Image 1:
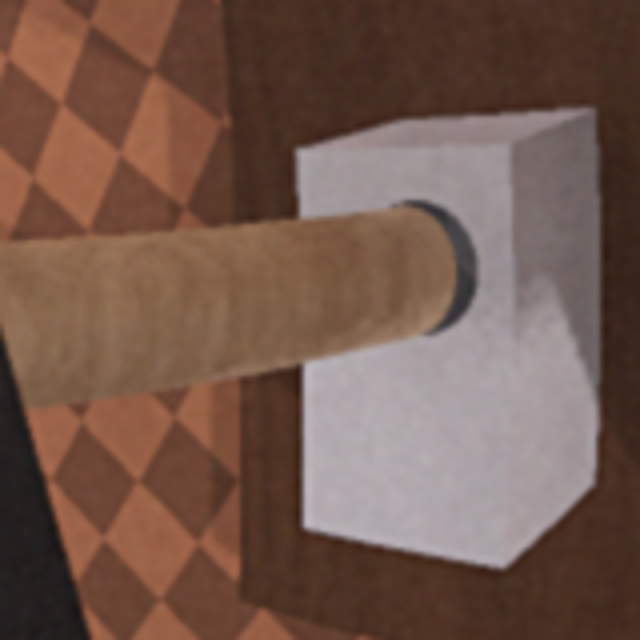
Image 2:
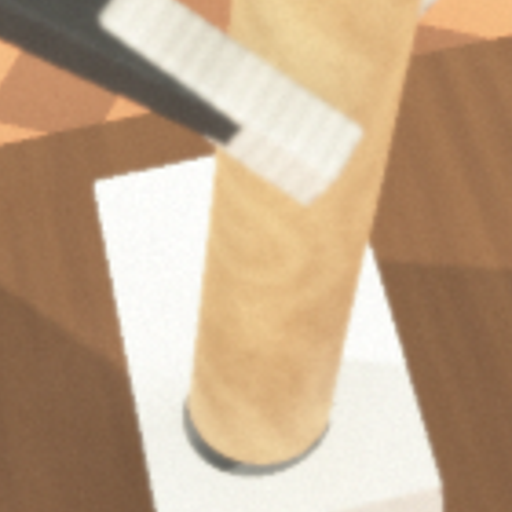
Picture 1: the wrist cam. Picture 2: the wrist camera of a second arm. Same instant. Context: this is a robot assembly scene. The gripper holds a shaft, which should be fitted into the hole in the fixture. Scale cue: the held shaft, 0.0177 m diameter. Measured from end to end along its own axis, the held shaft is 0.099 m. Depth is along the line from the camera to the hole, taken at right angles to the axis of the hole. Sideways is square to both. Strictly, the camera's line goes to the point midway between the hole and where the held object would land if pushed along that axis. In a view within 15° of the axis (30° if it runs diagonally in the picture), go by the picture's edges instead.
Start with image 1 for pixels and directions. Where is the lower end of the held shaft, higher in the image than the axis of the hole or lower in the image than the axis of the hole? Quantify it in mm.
0 mm
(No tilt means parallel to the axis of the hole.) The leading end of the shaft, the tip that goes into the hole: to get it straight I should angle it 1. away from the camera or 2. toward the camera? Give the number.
1
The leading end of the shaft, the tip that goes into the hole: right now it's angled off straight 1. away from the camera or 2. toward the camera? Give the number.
2
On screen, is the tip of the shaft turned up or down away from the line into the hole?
down
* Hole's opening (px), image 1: (417, 268)
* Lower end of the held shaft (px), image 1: (403, 272)
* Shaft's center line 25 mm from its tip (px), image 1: (267, 296)
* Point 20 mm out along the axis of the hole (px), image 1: (332, 307)
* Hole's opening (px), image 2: (258, 410)
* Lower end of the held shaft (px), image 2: (260, 398)
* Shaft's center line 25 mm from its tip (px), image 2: (278, 292)
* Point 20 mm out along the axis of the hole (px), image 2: (242, 317)
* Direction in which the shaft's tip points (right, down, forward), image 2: [-0.16, 0.63, 0.76]
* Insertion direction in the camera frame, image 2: [0.01, 0.69, 0.72]
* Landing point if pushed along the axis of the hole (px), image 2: (262, 410)
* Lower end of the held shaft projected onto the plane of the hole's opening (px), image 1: (413, 267)
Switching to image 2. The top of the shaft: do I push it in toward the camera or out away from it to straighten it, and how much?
Out away from the camera, 5.9 degrees
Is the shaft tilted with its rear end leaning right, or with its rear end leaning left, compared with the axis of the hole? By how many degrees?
9.0° right
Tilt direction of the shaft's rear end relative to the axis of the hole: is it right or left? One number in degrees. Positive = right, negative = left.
9.0
